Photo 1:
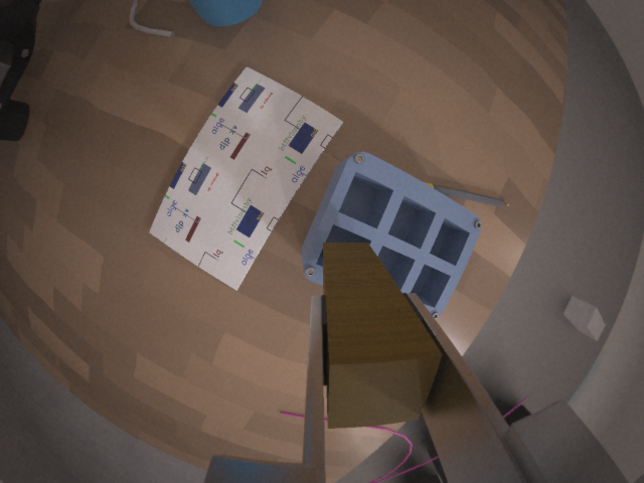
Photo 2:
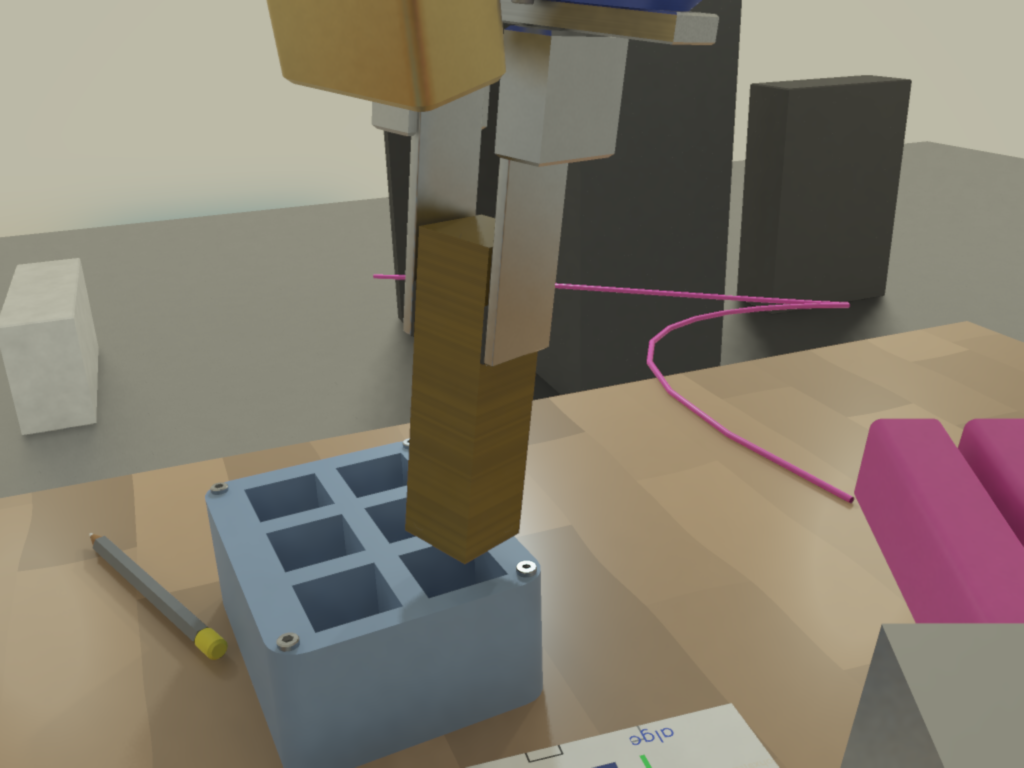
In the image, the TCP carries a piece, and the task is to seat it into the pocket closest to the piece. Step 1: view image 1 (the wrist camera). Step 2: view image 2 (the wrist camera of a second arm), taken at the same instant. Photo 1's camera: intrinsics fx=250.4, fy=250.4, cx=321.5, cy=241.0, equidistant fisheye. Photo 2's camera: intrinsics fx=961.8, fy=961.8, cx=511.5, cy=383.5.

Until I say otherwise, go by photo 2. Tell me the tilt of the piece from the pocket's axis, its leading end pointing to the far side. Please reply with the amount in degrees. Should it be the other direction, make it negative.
1
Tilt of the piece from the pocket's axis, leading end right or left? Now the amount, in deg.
Left, 6°
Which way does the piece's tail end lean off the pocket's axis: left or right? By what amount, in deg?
Right, 6°
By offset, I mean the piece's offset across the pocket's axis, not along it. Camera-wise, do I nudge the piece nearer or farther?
nearer
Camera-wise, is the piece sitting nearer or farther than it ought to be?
farther
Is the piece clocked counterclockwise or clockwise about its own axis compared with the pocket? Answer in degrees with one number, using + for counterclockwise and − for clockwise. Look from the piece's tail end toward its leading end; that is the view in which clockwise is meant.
24
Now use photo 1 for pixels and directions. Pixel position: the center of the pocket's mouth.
[344, 252]
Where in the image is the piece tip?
[345, 263]
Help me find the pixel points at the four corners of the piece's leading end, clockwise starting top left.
[323, 242], [367, 242], [365, 283], [323, 283]
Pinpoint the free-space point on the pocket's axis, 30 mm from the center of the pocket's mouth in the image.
[356, 267]
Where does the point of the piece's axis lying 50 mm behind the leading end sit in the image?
[358, 311]
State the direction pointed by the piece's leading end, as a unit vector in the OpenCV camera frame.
[-0.01, -0.26, 0.97]
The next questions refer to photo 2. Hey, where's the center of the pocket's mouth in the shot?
[452, 564]
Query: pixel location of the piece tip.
[462, 531]
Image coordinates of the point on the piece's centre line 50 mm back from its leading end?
[474, 373]
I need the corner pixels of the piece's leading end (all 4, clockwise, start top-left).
[404, 530], [460, 502], [519, 533], [464, 564]
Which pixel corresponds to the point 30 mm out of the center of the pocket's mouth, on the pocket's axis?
[446, 474]
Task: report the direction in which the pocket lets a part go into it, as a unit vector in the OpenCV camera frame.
[0.03, 0.92, 0.39]
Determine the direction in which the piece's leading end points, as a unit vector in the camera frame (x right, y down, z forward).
[-0.08, 0.92, 0.39]
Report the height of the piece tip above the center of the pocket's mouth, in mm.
9.8 mm
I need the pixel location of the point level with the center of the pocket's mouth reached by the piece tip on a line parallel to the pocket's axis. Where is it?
[464, 560]
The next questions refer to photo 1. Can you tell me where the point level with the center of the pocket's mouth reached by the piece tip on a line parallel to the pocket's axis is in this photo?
[341, 258]
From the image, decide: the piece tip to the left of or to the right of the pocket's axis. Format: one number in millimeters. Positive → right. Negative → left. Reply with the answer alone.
-1.3
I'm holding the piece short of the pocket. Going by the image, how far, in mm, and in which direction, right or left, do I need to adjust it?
1.3 mm, right
